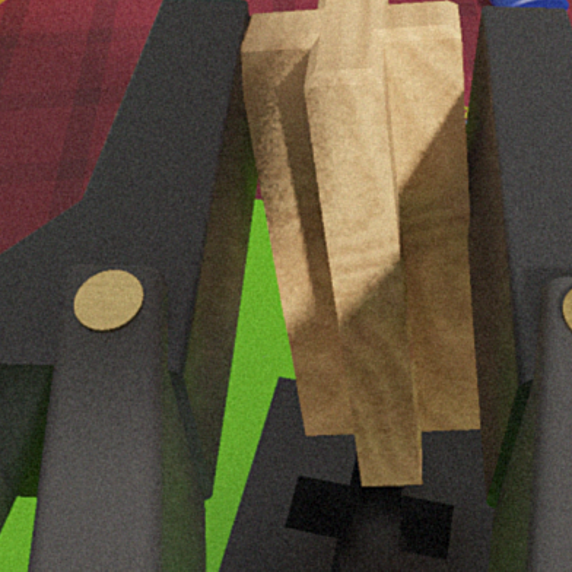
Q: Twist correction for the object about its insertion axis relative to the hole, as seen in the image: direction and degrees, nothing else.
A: clockwise 10°

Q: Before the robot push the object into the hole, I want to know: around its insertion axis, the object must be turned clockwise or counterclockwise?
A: Clockwise

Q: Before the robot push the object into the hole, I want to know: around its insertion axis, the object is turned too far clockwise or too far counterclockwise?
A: Too far counterclockwise

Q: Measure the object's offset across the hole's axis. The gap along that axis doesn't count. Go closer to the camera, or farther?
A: Closer.

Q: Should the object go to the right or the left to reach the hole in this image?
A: The left

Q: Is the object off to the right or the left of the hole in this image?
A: The right

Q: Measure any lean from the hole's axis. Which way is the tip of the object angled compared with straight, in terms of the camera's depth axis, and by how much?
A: Toward the camera, 10°

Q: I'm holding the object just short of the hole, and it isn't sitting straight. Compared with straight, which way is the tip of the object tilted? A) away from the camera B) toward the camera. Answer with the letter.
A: B

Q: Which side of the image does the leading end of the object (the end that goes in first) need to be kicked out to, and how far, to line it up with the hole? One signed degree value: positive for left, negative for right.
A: 4°
